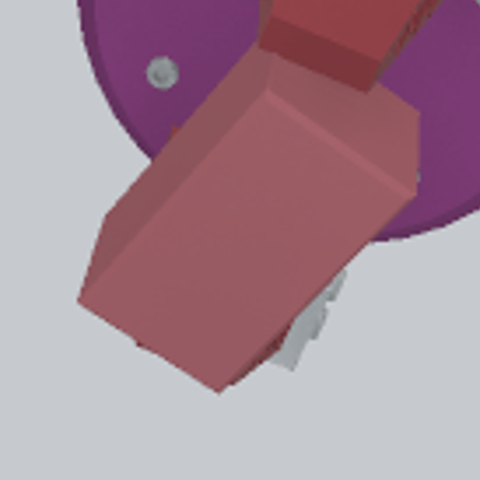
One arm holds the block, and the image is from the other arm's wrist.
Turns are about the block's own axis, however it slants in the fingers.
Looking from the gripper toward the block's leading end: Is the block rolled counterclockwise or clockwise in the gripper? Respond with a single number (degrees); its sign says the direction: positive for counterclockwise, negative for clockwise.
17
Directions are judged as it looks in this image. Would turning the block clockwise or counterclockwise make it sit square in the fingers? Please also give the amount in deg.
Counterclockwise, 17°
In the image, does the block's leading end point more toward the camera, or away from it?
Toward
